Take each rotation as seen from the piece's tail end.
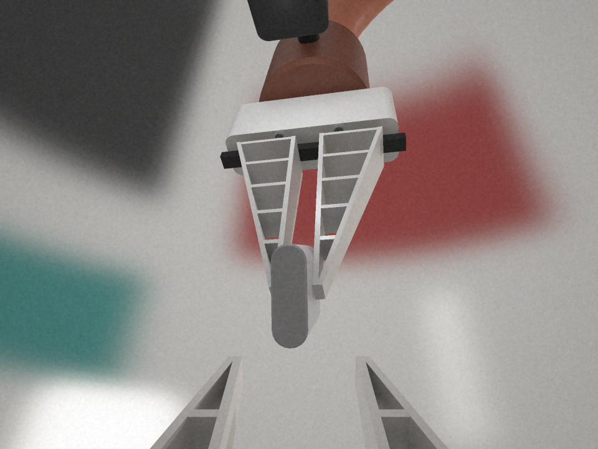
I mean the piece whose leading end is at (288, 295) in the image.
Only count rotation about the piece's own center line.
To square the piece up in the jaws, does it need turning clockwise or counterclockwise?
Clockwise

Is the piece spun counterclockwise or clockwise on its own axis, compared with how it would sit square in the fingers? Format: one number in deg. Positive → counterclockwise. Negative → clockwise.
2
